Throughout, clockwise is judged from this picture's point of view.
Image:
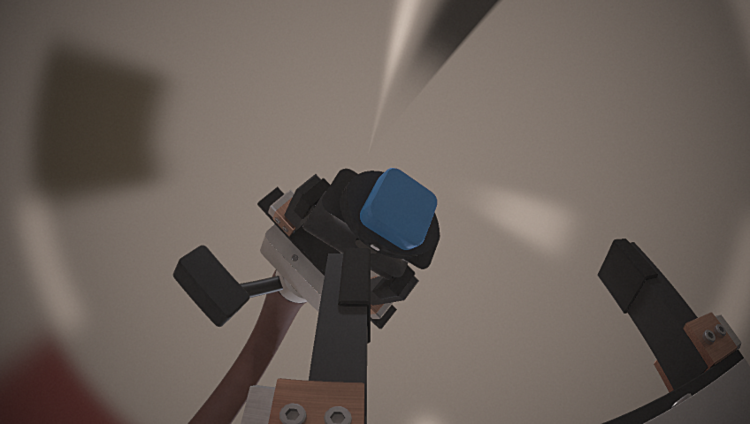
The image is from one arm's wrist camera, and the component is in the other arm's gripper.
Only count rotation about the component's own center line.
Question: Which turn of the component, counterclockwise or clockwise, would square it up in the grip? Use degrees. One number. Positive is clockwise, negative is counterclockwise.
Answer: 15

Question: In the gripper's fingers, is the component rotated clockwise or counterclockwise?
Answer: Counterclockwise
